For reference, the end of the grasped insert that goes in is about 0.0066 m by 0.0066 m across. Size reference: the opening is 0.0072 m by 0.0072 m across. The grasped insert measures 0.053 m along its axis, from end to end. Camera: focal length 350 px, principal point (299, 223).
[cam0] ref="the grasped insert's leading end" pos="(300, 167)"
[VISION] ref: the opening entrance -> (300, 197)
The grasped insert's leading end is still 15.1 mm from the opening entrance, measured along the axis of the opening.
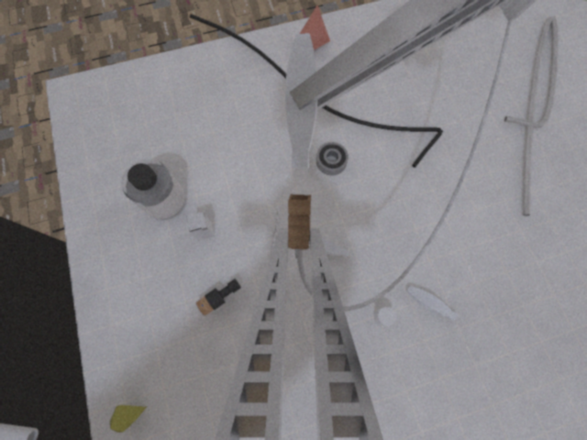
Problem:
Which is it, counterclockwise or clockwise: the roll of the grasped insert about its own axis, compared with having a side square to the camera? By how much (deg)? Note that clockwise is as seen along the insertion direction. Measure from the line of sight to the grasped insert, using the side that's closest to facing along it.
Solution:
Can't tell exactly from this view: somewhere between 18° clockwise and 11° counterclockwise. I'd look again from closer, or from another side.
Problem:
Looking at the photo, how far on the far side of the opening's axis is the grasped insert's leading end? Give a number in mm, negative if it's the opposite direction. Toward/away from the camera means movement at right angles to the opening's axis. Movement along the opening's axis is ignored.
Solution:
-6.8
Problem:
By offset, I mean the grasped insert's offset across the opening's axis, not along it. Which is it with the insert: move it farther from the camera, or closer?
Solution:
Move it farther from the camera, 6.8 mm.
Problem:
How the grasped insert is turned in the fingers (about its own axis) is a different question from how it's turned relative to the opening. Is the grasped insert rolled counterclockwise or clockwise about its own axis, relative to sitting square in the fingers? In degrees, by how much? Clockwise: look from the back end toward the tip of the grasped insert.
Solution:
Hard to tell from this view: somewhere between 14° clockwise and 15° counterclockwise. A closer look or another angle would help.
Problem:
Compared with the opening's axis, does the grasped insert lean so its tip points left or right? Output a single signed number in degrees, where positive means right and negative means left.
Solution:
0
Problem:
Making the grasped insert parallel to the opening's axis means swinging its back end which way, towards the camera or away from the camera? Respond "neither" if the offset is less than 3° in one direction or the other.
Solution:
towards
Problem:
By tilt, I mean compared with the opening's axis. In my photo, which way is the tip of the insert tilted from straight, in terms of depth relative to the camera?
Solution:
Toward the camera
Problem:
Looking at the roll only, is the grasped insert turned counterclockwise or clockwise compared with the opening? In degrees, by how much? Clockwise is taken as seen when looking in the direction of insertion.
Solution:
Unclear from this view: probably between 13° clockwise and 17° counterclockwise. I'd look again from closer, or from another side.
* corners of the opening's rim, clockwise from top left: (292, 194), (308, 195), (307, 200), (291, 199)
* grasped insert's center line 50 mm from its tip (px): (302, 45)
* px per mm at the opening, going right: 2.2
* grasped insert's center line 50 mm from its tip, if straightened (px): (303, 30)
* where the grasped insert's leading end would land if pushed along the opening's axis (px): (299, 202)
